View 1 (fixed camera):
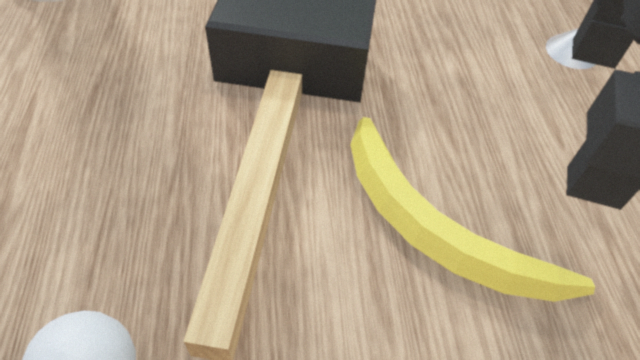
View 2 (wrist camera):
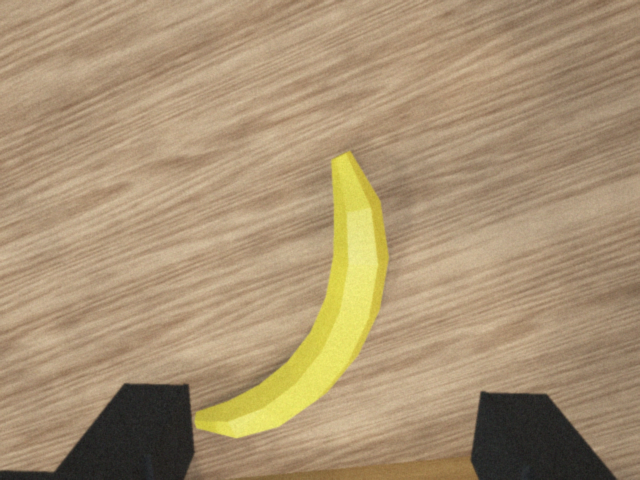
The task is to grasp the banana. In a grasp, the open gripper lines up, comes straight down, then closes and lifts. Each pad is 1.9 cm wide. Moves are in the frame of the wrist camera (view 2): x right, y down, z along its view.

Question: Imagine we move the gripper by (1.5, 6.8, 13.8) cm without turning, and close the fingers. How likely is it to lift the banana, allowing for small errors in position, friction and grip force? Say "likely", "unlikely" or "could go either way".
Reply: unlikely
